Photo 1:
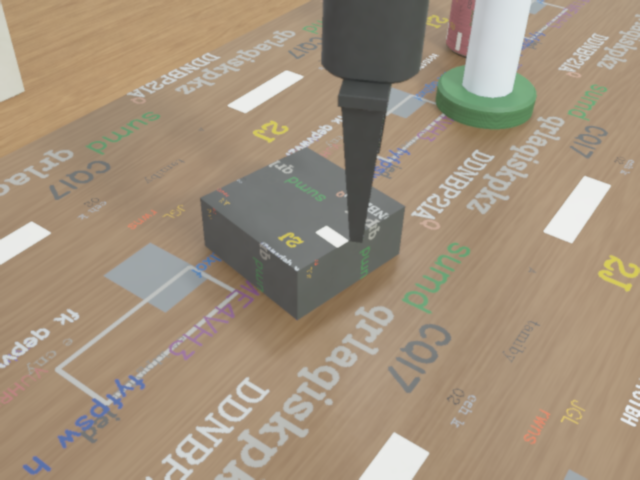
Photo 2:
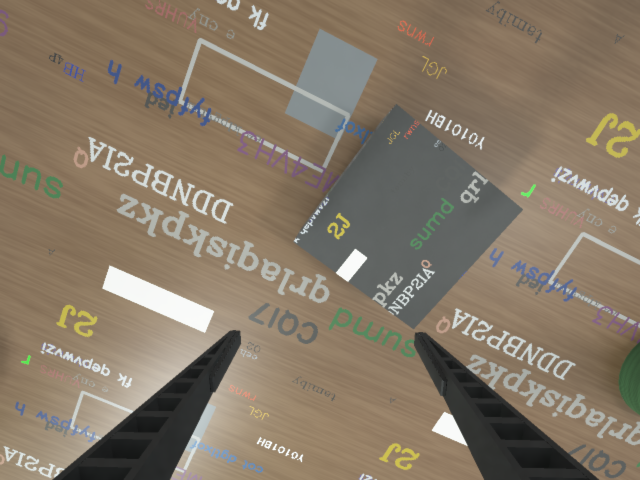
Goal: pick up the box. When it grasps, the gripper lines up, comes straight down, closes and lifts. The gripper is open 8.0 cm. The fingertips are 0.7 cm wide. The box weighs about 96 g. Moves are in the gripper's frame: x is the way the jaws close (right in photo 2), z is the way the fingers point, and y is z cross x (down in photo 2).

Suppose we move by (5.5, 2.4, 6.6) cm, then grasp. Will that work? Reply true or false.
false

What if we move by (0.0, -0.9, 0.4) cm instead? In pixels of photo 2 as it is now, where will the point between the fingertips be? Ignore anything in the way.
(326, 314)

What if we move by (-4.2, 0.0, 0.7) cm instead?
(241, 329)

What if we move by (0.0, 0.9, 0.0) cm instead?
(326, 354)

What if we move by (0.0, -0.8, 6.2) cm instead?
(327, 276)
